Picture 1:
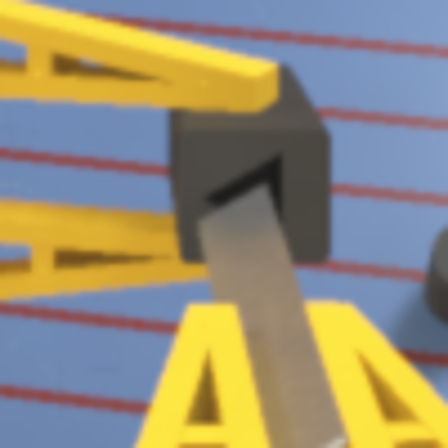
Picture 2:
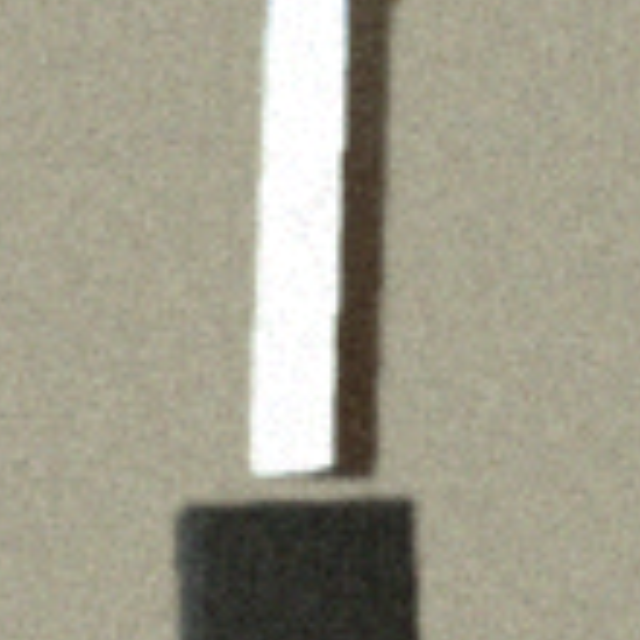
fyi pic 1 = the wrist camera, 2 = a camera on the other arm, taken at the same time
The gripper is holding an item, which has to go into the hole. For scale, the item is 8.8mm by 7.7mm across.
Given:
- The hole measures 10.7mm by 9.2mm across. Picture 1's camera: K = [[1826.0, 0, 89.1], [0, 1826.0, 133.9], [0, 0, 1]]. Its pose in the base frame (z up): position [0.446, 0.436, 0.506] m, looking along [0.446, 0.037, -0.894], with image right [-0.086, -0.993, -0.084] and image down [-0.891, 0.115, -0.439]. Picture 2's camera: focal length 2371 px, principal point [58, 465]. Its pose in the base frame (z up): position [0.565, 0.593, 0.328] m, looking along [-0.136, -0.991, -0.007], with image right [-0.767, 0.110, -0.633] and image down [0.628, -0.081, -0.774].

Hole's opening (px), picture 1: [255, 198]
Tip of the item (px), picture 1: [242, 220]
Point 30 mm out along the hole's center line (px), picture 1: [277, 267]
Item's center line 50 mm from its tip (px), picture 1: [291, 402]
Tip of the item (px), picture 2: [319, 476]
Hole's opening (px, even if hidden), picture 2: [288, 507]
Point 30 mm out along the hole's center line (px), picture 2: [272, 99]
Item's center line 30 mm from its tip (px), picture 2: [334, 66]
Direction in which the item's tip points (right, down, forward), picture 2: [-0.05, 0.99, -0.10]
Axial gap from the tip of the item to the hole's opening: 2.1 mm
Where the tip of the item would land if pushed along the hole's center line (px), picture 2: [320, 505]
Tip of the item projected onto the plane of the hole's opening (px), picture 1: [240, 215]
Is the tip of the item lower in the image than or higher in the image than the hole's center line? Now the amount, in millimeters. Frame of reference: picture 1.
Lower, 2.1 mm
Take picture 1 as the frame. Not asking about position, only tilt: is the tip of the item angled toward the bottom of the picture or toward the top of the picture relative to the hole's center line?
Up
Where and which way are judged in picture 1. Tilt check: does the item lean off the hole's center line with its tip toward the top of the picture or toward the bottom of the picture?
Up
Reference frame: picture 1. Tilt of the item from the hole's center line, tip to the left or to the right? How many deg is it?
Left, 1.1°
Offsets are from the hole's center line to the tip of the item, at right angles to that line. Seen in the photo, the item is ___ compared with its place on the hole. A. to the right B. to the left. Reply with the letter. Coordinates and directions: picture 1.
B
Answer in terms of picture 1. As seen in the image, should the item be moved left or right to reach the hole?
Right
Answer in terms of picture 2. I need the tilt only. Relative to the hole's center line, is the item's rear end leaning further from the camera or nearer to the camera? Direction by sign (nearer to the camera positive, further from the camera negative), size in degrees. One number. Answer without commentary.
-1.6
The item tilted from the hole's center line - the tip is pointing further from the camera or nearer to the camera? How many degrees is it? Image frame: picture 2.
Nearer, 1.6°
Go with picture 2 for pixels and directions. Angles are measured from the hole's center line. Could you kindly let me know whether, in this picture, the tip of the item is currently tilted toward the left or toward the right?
The tip is tilted toward the left.
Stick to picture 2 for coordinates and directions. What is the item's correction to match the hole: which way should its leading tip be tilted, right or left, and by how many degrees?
Right, 4.4 degrees
